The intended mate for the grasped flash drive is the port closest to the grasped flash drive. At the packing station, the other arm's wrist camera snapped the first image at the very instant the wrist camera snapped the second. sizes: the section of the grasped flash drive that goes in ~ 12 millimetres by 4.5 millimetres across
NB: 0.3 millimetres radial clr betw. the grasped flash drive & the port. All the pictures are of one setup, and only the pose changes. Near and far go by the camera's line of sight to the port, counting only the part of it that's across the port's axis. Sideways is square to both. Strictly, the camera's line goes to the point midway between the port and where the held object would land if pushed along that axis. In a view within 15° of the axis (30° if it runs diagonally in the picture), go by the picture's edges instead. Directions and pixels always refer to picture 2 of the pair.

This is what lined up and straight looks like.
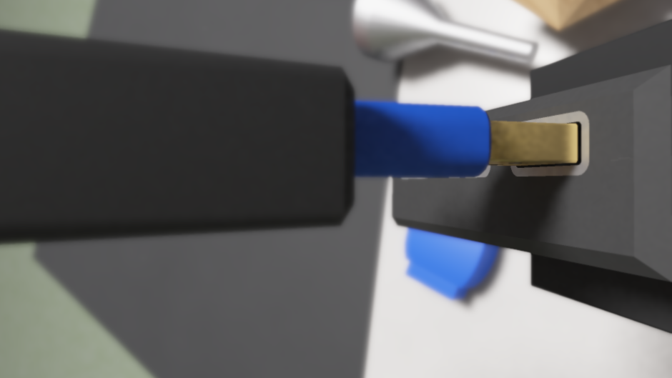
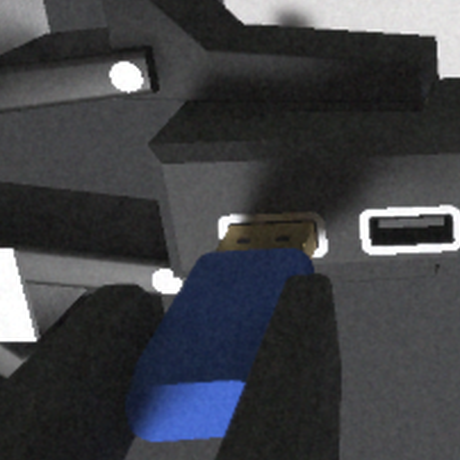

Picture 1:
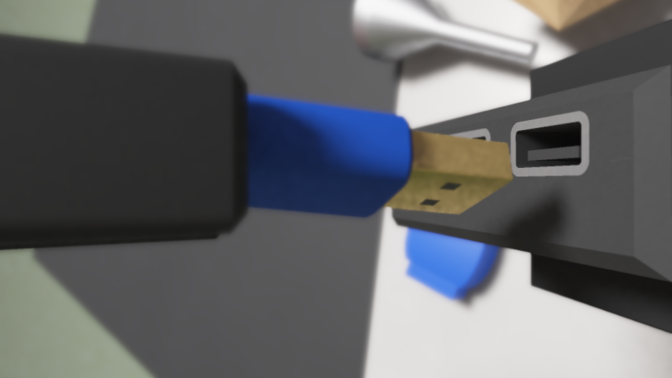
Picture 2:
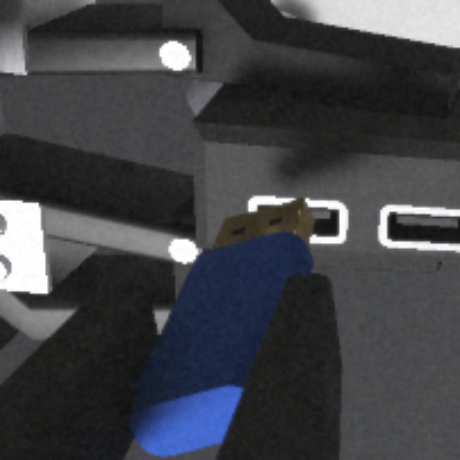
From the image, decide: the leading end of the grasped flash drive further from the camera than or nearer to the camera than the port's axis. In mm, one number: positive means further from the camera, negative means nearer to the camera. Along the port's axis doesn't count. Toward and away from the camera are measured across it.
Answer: -3
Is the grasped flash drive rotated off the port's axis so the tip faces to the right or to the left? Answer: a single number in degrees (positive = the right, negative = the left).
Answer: -2.6
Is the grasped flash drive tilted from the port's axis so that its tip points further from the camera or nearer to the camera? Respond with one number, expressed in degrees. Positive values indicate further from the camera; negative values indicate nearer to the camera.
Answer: -4.9
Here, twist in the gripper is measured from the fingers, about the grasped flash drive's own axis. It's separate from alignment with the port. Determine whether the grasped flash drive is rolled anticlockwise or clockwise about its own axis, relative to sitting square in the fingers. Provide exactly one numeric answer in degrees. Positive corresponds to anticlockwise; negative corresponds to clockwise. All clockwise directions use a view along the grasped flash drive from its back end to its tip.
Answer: 14.1
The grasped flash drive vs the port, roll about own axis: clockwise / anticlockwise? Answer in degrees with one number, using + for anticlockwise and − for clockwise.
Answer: 21.2
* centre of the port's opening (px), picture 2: [297, 220]
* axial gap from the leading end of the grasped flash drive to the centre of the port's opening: 10 mm

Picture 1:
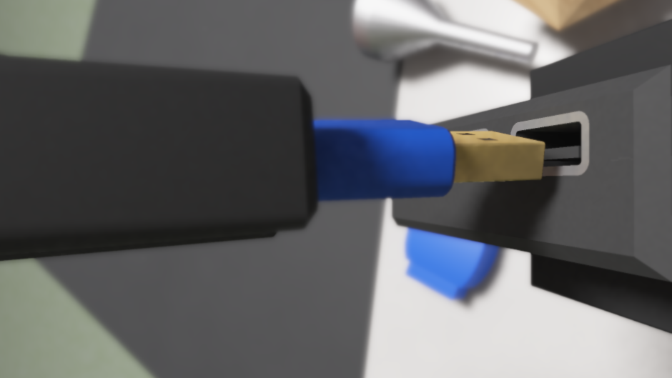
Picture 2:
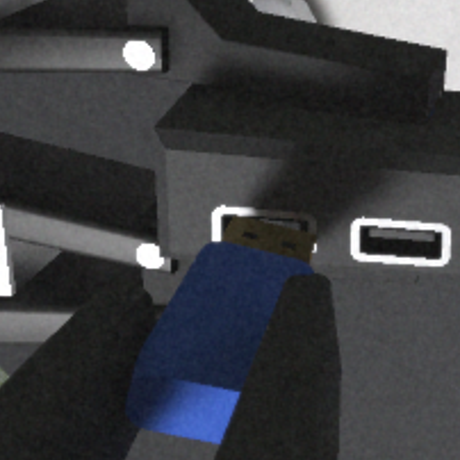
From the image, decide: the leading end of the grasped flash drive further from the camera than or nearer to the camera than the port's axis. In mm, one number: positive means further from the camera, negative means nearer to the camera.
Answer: -1
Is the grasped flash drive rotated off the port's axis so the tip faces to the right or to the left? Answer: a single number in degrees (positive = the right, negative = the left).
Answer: -0.3
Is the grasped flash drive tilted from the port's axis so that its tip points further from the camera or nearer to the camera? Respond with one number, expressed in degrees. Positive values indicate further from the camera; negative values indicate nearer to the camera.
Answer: 2.3
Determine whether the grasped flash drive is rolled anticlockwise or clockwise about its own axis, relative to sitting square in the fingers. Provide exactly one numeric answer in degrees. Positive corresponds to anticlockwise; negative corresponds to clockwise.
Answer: -19.6
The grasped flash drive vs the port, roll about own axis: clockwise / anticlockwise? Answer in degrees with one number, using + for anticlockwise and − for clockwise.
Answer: -11.9
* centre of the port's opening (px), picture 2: [265, 231]
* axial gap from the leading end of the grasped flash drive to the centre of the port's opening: 3 mm

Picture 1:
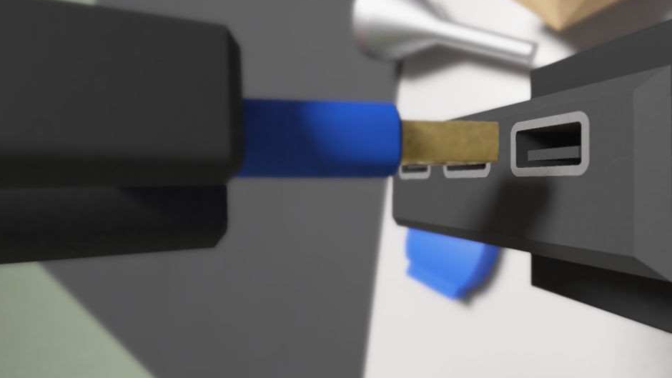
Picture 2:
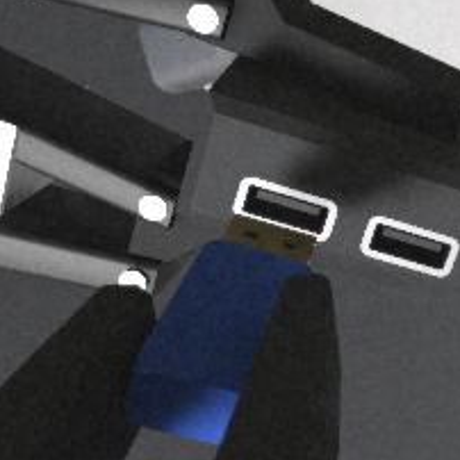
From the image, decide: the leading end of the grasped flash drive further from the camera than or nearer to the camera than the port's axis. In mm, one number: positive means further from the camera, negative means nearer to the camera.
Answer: 0
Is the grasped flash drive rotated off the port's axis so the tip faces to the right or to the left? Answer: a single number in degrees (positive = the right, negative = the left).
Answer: 0.0
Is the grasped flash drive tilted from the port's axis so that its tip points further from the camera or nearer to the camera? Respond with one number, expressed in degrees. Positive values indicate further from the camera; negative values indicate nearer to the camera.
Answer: 0.2
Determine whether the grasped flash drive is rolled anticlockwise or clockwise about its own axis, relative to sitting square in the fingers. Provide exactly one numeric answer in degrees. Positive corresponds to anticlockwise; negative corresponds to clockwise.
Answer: -22.1
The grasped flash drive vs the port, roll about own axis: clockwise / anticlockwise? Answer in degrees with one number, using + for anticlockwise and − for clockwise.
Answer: 0.0
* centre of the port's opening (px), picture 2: [286, 209]
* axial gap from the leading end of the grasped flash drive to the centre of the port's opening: 10 mm

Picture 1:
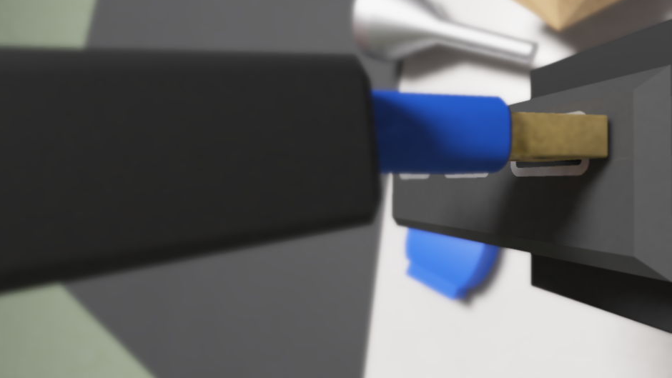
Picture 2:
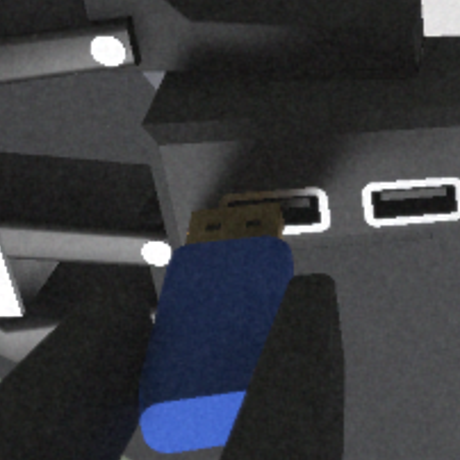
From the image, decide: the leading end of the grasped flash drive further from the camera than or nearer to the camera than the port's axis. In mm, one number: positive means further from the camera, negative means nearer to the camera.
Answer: 2
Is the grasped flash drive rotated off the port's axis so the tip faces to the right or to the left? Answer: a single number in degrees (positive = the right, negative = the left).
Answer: -2.3
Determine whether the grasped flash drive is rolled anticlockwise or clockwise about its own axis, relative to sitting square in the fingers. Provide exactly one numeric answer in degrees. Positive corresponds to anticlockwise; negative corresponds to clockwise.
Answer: -0.3
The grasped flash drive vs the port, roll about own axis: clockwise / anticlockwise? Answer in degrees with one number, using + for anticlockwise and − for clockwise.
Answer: 0.0
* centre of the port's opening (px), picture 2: [275, 212]
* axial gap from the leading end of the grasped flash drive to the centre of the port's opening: 0 mm

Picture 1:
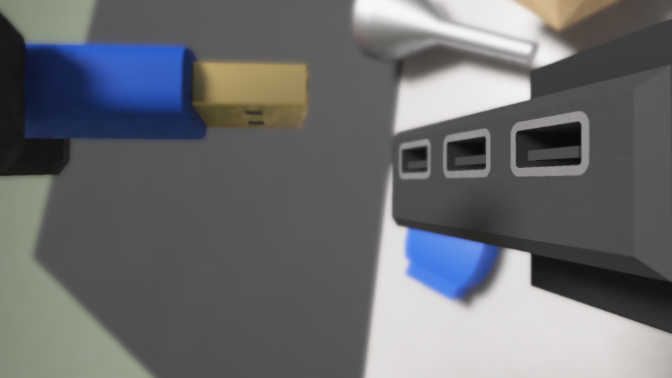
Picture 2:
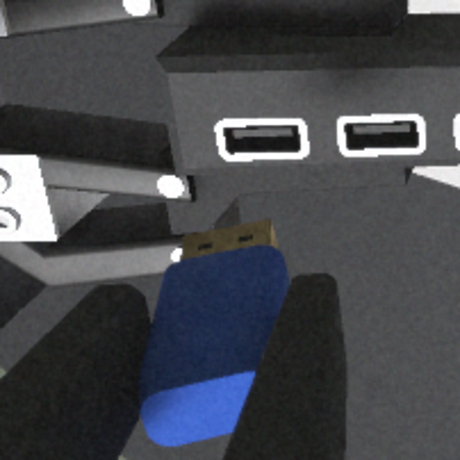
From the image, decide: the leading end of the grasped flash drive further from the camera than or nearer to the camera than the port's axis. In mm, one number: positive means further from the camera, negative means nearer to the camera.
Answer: 4
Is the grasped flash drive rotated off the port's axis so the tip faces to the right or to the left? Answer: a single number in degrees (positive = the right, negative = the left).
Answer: -8.2
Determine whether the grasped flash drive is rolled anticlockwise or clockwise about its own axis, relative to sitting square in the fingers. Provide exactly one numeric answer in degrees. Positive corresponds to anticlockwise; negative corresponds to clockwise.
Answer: 5.3
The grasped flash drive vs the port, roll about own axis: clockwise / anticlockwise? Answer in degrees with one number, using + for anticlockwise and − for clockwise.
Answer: 5.4
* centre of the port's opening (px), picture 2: [262, 139]
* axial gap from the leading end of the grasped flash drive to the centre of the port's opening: 31 mm
